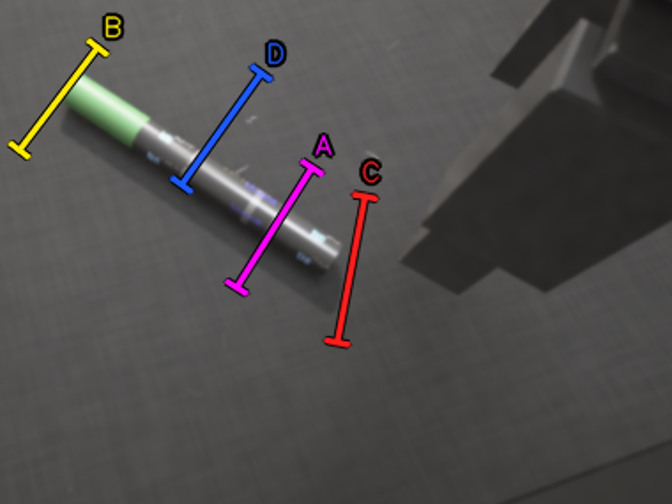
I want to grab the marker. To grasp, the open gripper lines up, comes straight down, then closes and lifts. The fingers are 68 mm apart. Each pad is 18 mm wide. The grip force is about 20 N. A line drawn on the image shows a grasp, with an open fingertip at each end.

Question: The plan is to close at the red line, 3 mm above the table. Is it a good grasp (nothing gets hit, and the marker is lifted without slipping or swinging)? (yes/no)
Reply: no
